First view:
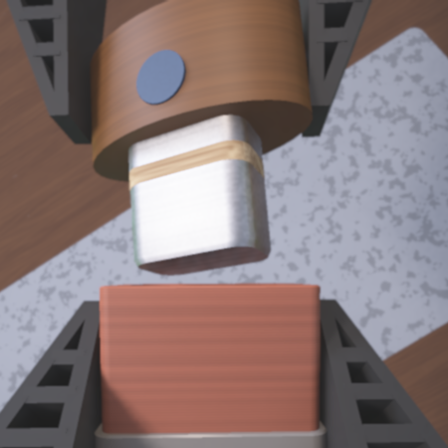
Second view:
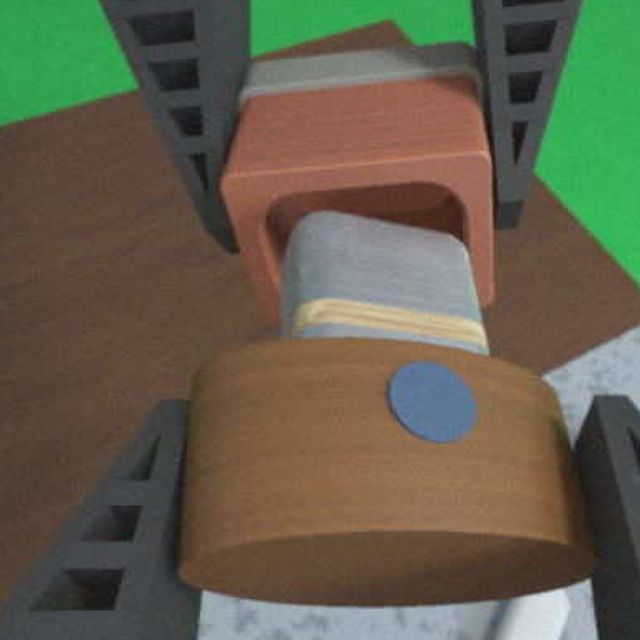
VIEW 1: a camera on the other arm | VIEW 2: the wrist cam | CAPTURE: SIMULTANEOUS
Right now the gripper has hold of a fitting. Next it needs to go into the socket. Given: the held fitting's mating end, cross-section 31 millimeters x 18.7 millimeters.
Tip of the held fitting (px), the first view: (203, 262)
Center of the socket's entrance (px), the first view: (210, 284)
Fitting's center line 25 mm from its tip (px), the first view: (195, 163)
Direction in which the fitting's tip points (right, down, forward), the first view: [0.07, 0.99, -0.14]
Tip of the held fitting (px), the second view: (374, 259)
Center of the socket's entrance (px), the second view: (366, 248)
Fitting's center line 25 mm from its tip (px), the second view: (386, 377)
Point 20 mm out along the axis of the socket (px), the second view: (363, 321)
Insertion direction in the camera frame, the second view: [-0.02, -0.73, 0.68]
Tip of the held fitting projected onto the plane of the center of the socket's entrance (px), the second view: (374, 241)
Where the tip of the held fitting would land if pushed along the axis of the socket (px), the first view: (203, 284)

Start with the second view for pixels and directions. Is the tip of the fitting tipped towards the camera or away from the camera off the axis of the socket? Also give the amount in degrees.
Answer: 10.3° towards

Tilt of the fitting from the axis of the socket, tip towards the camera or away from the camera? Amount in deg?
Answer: 10.3° towards

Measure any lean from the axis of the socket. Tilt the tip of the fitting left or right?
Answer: Right

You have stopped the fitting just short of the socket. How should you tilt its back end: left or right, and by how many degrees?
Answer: Left, 5.5°

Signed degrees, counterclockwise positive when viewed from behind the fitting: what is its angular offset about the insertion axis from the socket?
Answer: -24.9

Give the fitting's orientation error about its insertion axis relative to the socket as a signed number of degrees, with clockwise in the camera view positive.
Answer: 24.9°

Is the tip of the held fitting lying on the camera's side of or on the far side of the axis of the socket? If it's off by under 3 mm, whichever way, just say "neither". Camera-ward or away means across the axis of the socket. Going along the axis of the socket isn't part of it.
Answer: neither

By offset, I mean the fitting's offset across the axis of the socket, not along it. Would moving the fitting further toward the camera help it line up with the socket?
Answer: No

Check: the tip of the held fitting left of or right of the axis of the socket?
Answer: Right

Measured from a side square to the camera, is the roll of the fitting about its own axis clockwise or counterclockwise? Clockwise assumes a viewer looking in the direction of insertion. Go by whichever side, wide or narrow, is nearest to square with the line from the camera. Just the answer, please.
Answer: Clockwise

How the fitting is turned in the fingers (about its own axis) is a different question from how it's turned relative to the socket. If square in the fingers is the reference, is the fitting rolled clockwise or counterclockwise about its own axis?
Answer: Clockwise
